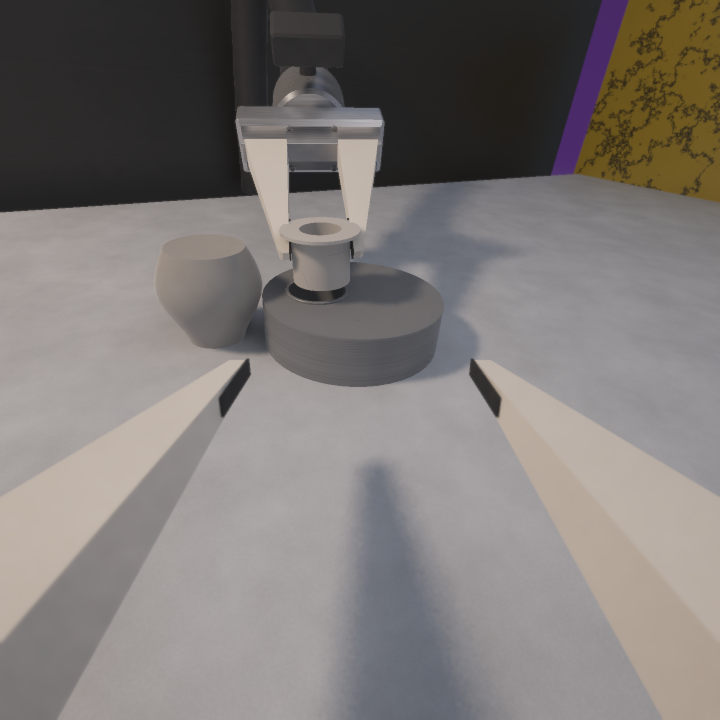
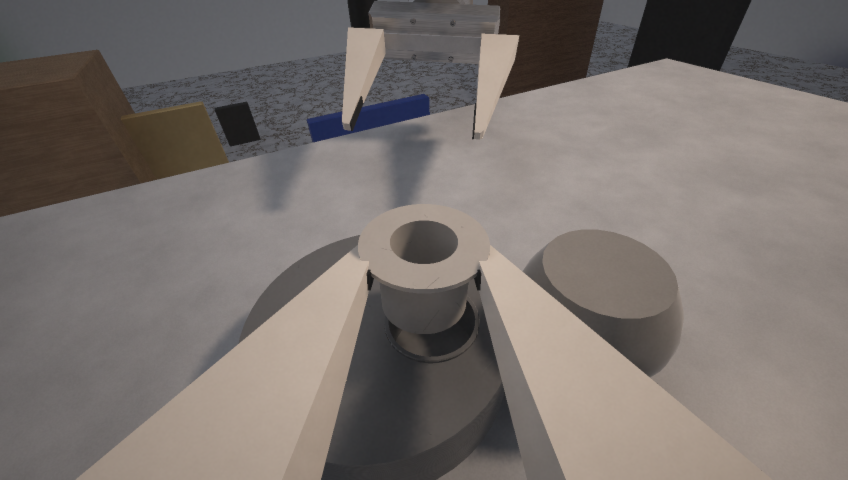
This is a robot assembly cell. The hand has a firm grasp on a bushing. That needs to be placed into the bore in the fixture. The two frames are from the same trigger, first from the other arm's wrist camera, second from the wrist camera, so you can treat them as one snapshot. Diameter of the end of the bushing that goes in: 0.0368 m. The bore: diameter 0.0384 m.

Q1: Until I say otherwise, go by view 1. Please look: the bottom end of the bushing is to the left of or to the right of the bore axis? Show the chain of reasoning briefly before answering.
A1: Lower end at [322, 279], bore at [317, 289]
Gap along the axis ≈ 8.8 mm
Pushed straight in, it lands at [321, 291]
Its miss has a component of 4.8 px right
Scale that way ≈ 1.5 px/mm
Offset = 4.8 / 1.5 = 3.2 mm
Answer: right
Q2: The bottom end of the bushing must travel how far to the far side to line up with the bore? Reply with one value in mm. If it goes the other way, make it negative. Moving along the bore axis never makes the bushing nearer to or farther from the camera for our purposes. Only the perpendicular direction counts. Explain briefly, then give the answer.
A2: View 1: lower end at [322, 279], bore at [317, 289]
View 2: lower end at [424, 299], bore at [431, 318]
Let g be the gap along the axis, d the offset away from view 1's camera, and s the offset to the right in view 1
s ≈ 3.2 mm
In view 1 it looks 6.6 mm out along the axis: 0.91 g + 0.4 d = 6.6
In view 2 it looks 8.3 mm out along the axis: 0.61 g - 0.79 d + 0.06 s = 8.3
Solving: g = 8.8 mm, d = -3.5 mm
Answer: 3.5
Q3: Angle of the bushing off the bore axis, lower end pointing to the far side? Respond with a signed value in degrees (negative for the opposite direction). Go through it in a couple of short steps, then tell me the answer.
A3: Lower end at [322, 279]
30 mm back along its center line: [320, 233]
If it were straight, that would be at [322, 233]
The difference has a component of 0.3 px to the near side
At about 0.48 px/mm, that's 0.3 / 0.48 = 0.6 mm
Its top leans asin(0.6 / 30) = 1° that way, so its lower end points to the far side
Answer: 1
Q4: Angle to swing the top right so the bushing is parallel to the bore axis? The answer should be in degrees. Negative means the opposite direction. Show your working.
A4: Lower end at [322, 279]
30 mm back along its center line: [320, 233]
If it were straight, that would be at [322, 233]
The difference has a component of 2.2 px left
At about 1.63 px/mm, that's 2.2 / 1.63 = 1.3 mm
Its top leans asin(1.3 / 30) = 2° that way, so its lower end points right
Answer: 2
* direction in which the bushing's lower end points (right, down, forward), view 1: [-0.02, 0.82, 0.57]
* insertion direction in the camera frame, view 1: [-0.06, 0.83, 0.55]
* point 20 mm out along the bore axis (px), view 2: [430, 287]
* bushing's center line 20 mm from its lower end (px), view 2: [424, 265]
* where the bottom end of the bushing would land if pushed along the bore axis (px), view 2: [424, 311]
